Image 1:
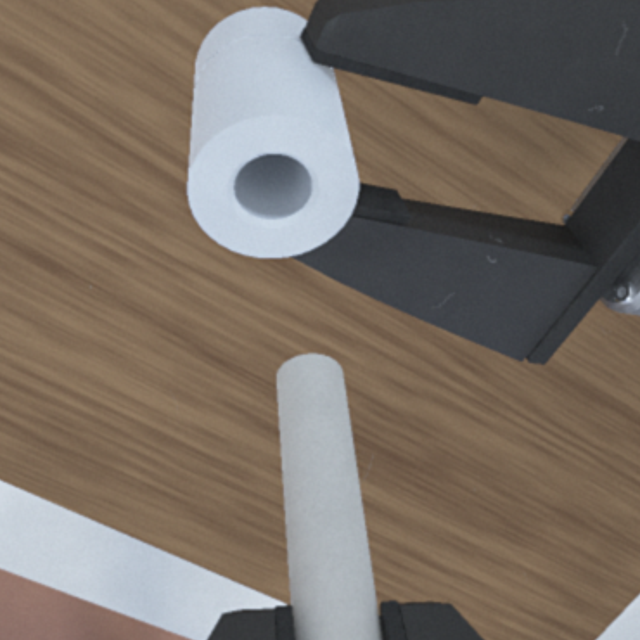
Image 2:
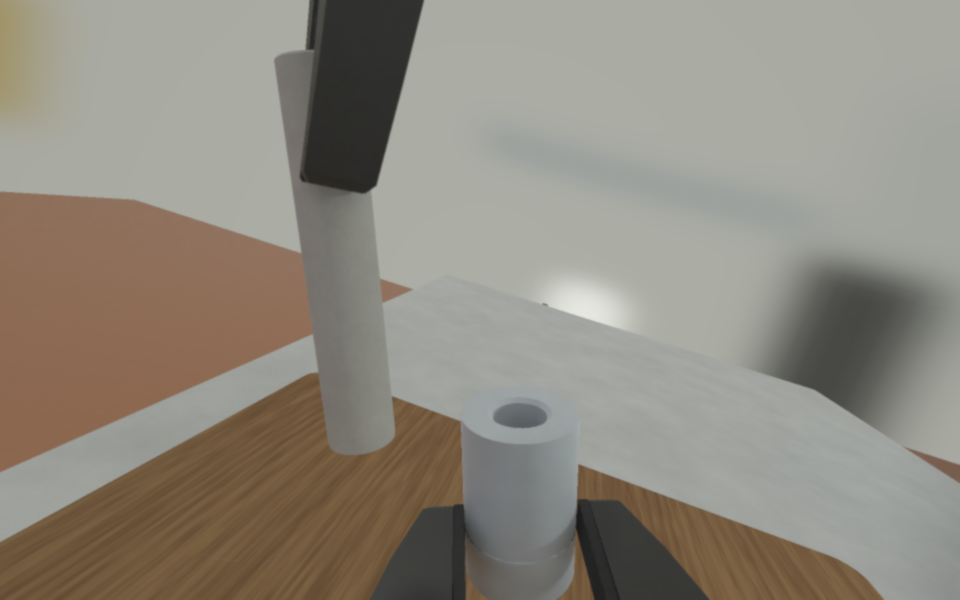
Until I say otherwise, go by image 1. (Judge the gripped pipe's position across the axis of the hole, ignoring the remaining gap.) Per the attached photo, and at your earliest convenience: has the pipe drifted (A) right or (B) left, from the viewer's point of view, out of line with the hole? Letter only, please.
A
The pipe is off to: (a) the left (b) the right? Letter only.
b
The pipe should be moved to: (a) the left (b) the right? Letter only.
a
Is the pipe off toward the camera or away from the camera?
away from the camera
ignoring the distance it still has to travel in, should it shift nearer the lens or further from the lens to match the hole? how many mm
nearer the lens, 35.3 mm
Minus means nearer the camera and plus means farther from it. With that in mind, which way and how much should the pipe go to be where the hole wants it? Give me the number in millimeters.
-35.3 mm
